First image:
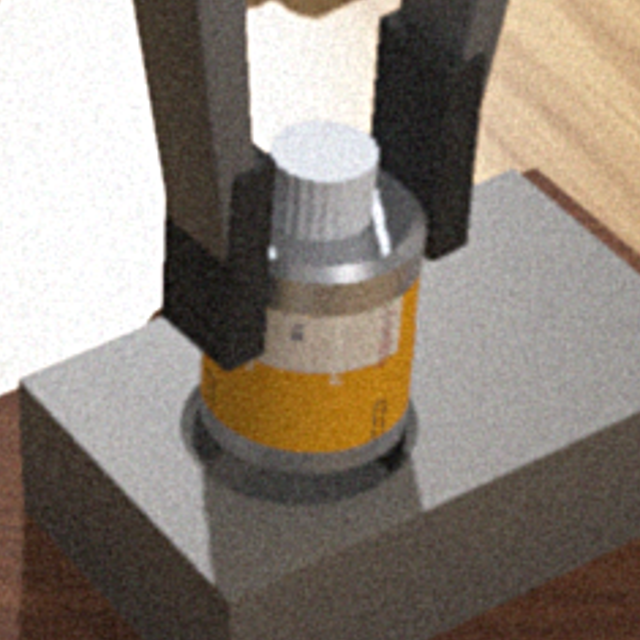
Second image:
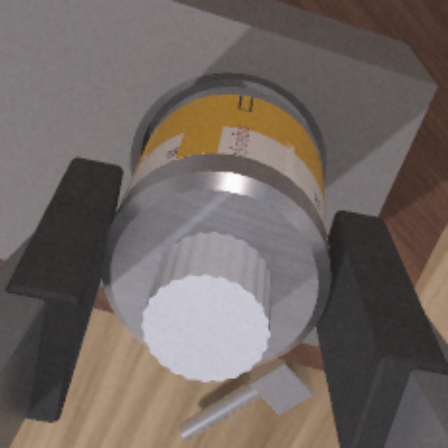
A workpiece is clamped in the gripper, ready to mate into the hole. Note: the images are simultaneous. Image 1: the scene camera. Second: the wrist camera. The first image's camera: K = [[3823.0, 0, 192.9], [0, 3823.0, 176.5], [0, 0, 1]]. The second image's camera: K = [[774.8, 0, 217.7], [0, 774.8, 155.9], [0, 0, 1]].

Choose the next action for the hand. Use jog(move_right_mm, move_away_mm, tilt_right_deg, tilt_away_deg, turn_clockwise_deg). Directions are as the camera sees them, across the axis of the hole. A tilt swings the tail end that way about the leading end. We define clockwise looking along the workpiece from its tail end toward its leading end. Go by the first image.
jog(-0.5, 1.7, -3, -2, 0)
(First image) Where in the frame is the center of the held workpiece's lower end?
(302, 415)
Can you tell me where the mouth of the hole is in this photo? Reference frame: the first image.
(299, 424)
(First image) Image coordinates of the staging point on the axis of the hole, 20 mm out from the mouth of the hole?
(300, 336)
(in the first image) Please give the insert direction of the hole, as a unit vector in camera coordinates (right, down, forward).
[0.01, 0.79, 0.61]
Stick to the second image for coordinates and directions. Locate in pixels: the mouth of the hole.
(228, 166)
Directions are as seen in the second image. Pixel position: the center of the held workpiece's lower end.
(233, 167)
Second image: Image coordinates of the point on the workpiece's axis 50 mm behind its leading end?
(209, 305)
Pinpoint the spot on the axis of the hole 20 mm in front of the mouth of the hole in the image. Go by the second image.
(227, 211)
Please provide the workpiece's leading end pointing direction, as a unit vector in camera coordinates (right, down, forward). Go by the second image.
[0.09, -0.39, 0.92]
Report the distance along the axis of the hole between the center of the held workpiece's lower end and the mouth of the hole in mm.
3.6 mm
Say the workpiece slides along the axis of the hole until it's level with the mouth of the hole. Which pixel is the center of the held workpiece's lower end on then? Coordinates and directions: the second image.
(233, 160)
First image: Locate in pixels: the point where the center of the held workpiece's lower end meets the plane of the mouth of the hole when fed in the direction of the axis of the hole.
(301, 430)
